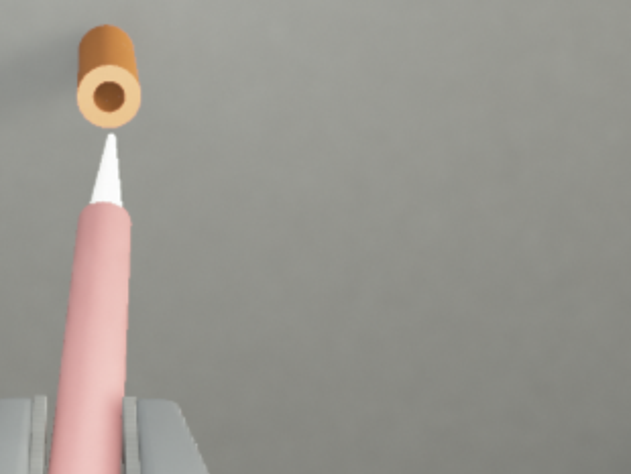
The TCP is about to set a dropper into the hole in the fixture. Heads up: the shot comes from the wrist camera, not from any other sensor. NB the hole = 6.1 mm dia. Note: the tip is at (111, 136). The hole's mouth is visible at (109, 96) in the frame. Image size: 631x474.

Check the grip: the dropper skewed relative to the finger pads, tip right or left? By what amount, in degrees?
3° right
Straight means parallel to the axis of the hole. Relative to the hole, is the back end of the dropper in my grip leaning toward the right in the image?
No
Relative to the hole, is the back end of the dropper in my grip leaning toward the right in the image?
No
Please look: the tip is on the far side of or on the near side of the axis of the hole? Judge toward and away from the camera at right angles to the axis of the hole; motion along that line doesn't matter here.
Far side
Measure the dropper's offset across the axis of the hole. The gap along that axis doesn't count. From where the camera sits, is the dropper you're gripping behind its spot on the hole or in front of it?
Behind
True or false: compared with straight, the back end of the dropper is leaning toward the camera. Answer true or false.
false
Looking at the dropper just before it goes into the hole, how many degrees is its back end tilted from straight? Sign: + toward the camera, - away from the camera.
-6°
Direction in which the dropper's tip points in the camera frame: [0.04, -0.55, 0.83]
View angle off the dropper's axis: 24°
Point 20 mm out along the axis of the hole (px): (111, 129)
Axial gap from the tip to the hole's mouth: 20.2 mm
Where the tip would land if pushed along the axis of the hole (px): (108, 103)
